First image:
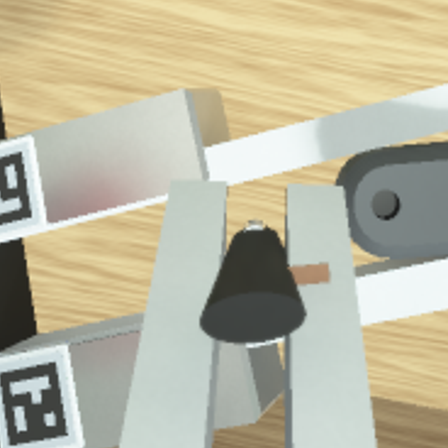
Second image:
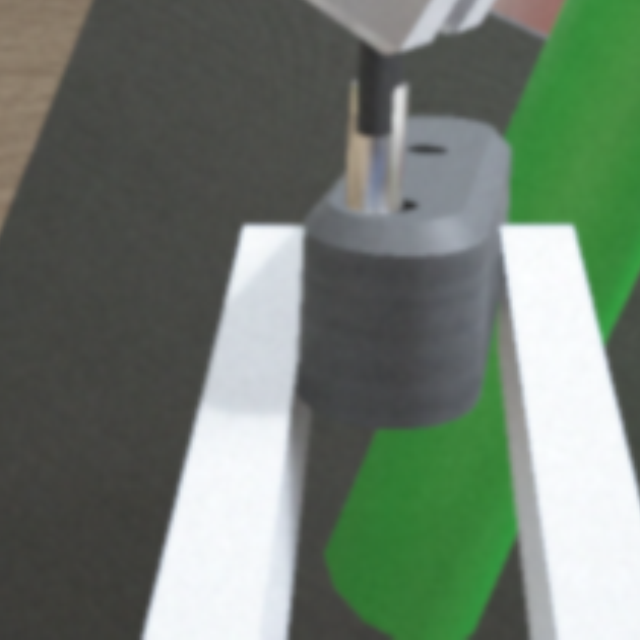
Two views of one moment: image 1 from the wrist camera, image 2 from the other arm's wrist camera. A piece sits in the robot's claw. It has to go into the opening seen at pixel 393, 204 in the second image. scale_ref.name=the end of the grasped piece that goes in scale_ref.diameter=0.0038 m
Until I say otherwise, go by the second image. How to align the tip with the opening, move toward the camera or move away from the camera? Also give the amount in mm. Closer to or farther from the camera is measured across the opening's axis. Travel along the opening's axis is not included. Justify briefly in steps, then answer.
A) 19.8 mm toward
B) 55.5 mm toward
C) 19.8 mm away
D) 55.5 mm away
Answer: Tip at [373, 206], opening at [393, 204]
Gap along the axis ≈ 5.3 mm
Pushed straight in, it lands at [369, 284]
Its miss has a component of 79.5 px toward the camera
Scale that way ≈ 4.02 px/mm
Offset = 79.5 / 4.02 = 19.8 mm
=> C
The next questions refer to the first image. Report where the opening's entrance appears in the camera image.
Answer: [385, 204]
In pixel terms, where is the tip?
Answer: [255, 232]
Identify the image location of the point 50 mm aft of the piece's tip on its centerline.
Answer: [253, 302]
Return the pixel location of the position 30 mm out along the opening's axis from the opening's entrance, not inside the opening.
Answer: [414, 228]
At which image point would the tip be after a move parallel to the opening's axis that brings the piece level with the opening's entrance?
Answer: [256, 228]
